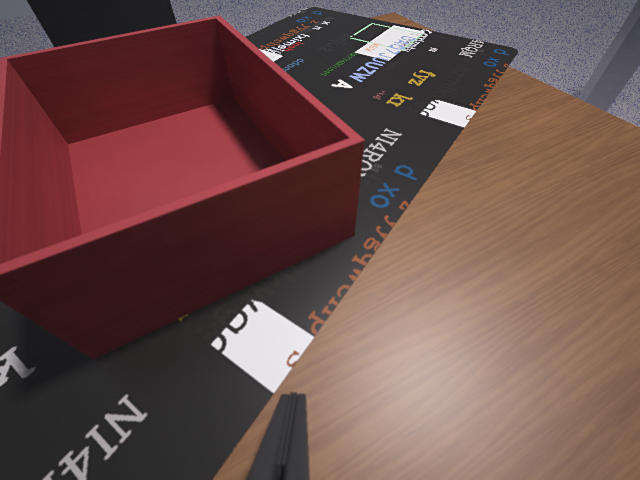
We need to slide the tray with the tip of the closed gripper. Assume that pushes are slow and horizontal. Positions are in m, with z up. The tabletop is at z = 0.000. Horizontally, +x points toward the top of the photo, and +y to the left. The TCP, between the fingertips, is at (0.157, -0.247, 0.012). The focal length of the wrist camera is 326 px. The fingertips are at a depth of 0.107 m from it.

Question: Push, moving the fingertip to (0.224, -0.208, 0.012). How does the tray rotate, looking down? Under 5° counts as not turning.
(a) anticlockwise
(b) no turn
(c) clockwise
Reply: b
